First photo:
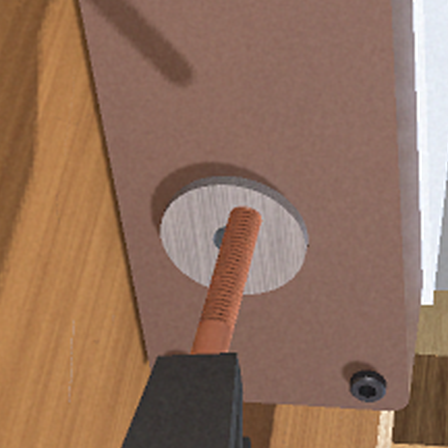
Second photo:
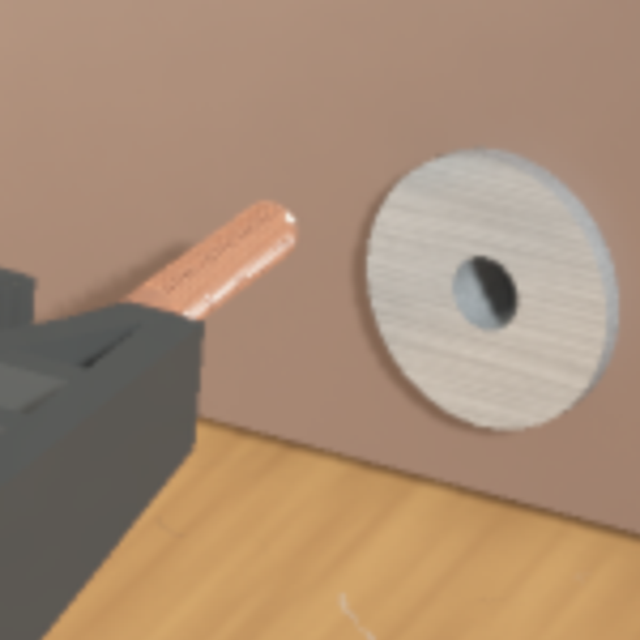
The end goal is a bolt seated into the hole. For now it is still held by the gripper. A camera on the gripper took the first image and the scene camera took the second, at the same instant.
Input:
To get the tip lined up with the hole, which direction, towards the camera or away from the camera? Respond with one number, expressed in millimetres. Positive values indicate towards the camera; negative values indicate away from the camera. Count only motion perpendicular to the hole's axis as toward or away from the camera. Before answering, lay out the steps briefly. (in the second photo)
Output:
The second photo: tip at (271, 229), hole at (485, 293)
The first photo: tip at (245, 216), hole at (232, 241)
Let g be the gap along the axis, d the offset away from the second photo's camera, and s the offset downward in the second photo
s ≈ -10.2 mm
In the second photo it looks 10.4 mm out along the axis: 0.6 g + 0.8 d + 0.02 s = 10.4
In the first photo it looks -3.2 mm out along the axis: 0.7 g - 0.44 d + 0.56 s = -3.2
Solving: g = 8.1 mm, d = 7.2 mm
Answer: 7.2
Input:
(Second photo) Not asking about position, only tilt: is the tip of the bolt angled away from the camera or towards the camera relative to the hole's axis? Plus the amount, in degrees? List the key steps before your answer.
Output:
Tip at (271, 229)
10 mm back along its center line: (201, 280)
If it were straight, that would be at (185, 272)
The difference has a component of 9.4 px towards the camera
At about 12.02 px/mm, that's 9.4 / 12.02 = 0.8 mm
Its tail end leans asin(0.8 / 10) = 5° that way, so its tip points away from the camera
Answer: away, 5 deg
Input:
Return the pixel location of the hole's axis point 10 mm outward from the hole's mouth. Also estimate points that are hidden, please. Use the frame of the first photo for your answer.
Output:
(217, 297)
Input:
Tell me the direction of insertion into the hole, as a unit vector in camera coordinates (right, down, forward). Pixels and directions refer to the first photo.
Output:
[0.14, -0.58, 0.80]
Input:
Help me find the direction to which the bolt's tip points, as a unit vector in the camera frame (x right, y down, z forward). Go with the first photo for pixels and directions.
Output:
[0.16, -0.67, 0.72]
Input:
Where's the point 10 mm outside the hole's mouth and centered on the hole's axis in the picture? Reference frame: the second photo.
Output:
(404, 338)
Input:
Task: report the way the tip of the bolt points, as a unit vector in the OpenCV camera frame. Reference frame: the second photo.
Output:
[0.42, -0.49, 0.76]
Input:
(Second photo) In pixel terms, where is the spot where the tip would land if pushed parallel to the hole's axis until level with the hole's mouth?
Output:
(339, 195)
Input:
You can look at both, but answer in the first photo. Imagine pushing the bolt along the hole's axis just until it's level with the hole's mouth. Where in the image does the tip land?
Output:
(258, 171)
